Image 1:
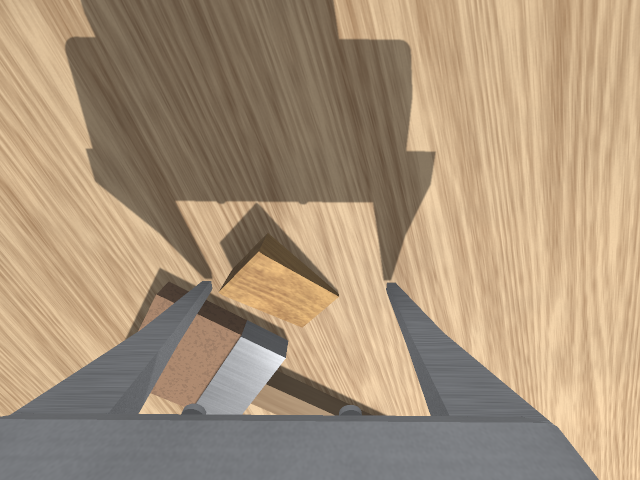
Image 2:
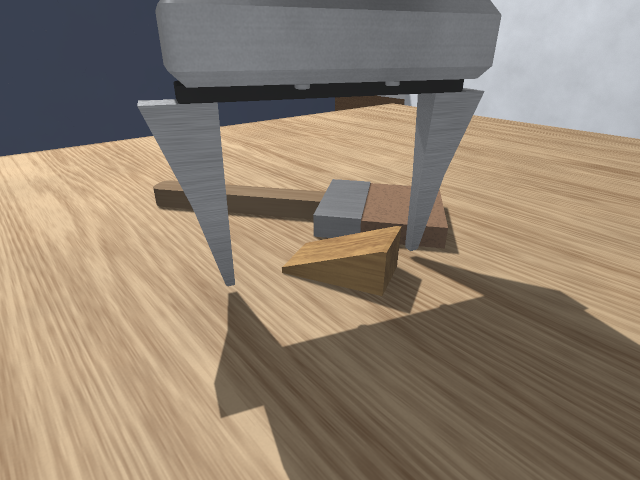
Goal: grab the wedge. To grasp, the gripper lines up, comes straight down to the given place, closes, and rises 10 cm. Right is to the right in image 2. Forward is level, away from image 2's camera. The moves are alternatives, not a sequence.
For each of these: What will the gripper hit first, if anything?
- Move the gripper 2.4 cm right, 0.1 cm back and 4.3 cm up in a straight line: Nothing
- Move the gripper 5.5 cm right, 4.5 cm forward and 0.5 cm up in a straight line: The paintbrush
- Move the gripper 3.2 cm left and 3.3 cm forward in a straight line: The paintbrush
